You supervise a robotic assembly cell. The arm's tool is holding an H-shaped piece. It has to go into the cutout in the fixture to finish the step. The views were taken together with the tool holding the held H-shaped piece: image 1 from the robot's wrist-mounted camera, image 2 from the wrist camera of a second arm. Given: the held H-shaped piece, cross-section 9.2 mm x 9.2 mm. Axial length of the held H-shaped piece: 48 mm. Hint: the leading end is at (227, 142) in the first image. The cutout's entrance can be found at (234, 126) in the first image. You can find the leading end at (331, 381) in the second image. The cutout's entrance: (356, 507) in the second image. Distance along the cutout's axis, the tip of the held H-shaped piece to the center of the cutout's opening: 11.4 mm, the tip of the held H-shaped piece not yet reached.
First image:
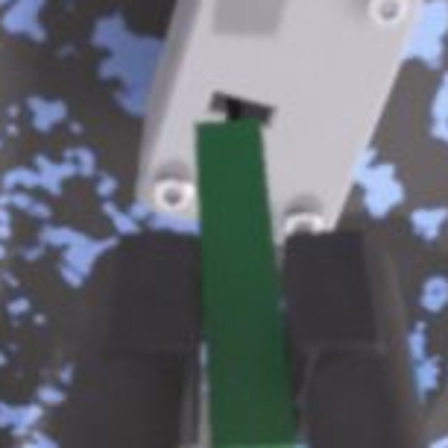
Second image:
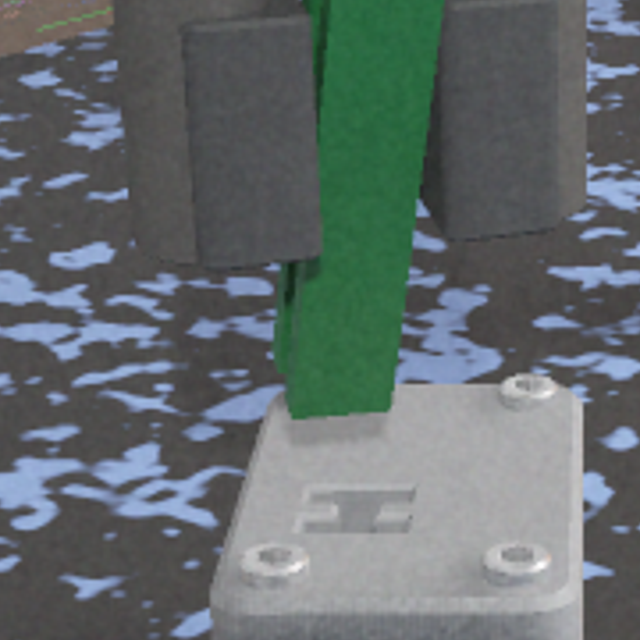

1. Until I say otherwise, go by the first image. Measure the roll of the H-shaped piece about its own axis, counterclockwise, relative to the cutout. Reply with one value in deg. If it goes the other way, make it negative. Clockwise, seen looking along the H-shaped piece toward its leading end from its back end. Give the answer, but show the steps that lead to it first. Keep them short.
Across its leading end, its midline runs from (194, 144) to (260, 141)
Matched to the cutout, that would run from (195, 137) to (258, 147)
So it's rolled about 18° counterclockwise
So: 18

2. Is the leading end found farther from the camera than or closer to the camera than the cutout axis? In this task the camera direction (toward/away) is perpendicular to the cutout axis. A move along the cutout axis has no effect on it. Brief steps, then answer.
The first image: leading end at (227, 142), cutout at (234, 126)
The second image: leading end at (331, 381), cutout at (356, 507)
Let g be the gap along the axis, d the offset away from the first image's camera, and s the offset to the right in the first image
s ≈ -1.1 mm
In the first image it looks 2.2 mm out along the axis: 0.47 g + 0.88 d + 0.01 s = 2.2
In the second image it looks 11.7 mm out along the axis: 0.9 g - 0.42 d + 0.09 s = 11.7
Solving: g = 11.4 mm, d = -3.6 mm
So: closer

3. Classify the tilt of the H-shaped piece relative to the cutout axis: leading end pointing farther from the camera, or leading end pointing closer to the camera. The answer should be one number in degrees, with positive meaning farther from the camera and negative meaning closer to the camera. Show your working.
If it were straight, the H-shaped piece would be seen about 29° from end-on
It's seen about 49° from end-on
Its back end leans 49 - 29 = 20° farther from the camera, so its leading end points closer to the camera
So: -20

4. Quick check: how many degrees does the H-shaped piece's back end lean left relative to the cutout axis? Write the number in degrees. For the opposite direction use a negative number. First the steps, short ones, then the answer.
Leading end at (227, 142)
30 mm back along its center line: (241, 329)
If it were straight, that would be at (230, 269)
The difference has a component of 9.1 px right
At about 8.56 px/mm, that's 9.1 / 8.56 = 1.1 mm
Its back end leans asin(1.1 / 30) = 2° that way, so its leading end points left
So: -2
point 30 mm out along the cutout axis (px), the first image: (238, 239)
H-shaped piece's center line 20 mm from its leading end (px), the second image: (349, 212)
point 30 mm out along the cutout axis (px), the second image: (344, 201)
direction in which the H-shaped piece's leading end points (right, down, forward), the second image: [-0.19, 0.75, 0.63]
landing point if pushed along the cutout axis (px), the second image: (335, 493)
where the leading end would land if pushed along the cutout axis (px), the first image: (226, 105)

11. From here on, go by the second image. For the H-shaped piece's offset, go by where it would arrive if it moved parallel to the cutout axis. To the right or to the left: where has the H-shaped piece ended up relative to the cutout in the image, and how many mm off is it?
To the left, 1.8 mm

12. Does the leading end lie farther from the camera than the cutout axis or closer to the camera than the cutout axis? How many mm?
3.3 mm farther
